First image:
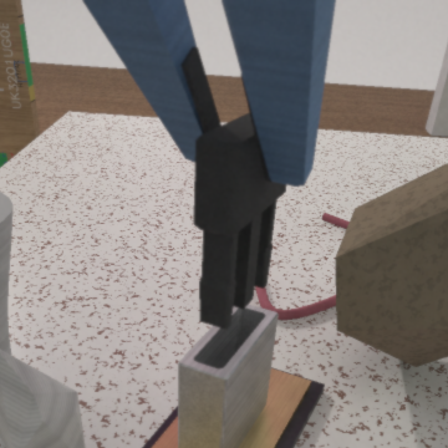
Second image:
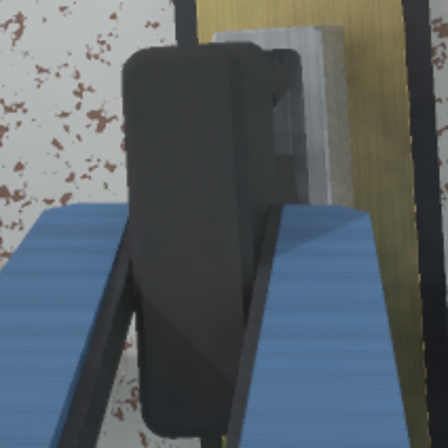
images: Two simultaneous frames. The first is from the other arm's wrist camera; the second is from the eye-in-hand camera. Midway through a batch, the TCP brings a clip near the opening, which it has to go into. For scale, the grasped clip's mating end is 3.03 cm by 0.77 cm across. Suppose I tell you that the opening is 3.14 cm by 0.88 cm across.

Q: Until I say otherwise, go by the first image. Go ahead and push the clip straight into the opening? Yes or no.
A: Yes. It's lined up and straight, so guide it straight in.
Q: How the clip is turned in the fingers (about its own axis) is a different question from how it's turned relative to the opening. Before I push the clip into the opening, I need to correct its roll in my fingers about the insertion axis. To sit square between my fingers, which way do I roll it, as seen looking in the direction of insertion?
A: Clockwise
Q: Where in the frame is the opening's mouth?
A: (231, 335)
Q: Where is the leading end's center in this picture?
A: (235, 301)
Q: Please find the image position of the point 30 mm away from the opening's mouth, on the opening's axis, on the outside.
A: (239, 233)
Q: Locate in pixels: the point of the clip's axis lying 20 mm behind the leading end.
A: (241, 230)
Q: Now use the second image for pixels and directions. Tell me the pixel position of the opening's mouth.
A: (274, 170)
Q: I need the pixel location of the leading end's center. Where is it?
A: (263, 180)
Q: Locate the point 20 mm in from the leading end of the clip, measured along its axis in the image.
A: (236, 203)
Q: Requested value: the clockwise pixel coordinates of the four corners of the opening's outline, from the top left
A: (233, 51), (300, 47), (315, 288), (247, 292)
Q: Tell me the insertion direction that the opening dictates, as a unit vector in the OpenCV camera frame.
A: [0.00, 0.00, 1.00]
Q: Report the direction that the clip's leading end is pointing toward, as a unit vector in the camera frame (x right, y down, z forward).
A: [0.00, 0.01, 1.00]
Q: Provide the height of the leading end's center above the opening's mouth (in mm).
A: 10.8
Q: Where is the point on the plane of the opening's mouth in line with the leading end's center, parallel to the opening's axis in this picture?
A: (275, 169)
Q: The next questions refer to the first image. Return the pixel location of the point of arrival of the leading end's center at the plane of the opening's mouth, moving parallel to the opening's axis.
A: (232, 335)
